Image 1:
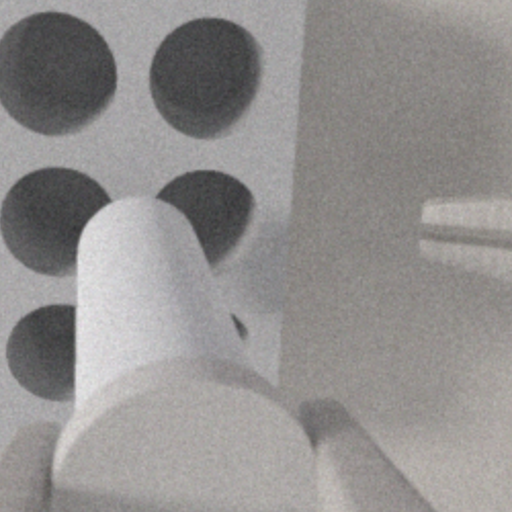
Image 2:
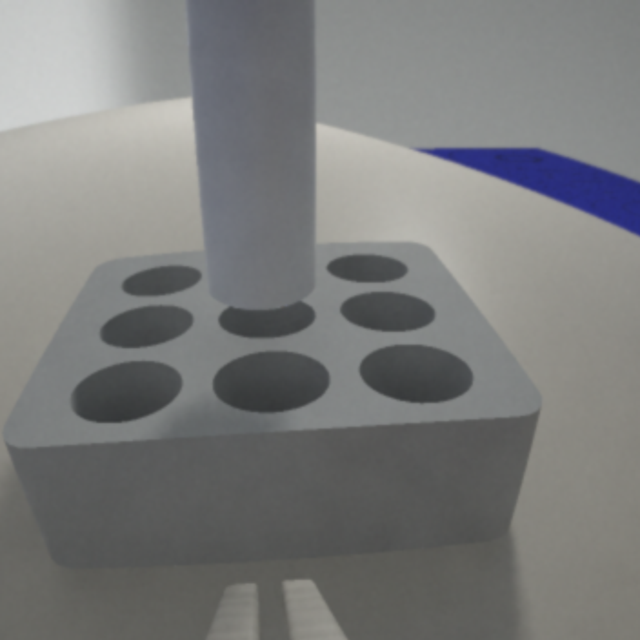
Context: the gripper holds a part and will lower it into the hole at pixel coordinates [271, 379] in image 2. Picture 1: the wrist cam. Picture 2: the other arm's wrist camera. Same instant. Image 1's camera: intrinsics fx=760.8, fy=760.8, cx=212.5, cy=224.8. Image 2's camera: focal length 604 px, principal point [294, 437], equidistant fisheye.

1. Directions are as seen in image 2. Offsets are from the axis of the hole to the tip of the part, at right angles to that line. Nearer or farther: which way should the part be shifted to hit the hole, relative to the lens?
Nearer

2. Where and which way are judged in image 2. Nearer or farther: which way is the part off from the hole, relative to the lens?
Farther

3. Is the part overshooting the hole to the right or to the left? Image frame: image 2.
left

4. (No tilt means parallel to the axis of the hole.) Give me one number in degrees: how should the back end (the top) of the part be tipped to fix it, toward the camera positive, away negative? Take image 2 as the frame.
-5°

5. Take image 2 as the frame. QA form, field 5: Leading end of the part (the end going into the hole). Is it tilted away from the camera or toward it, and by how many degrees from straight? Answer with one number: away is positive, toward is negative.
5°

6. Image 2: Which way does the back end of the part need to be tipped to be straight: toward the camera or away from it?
The back end needs to be tipped away from the camera.
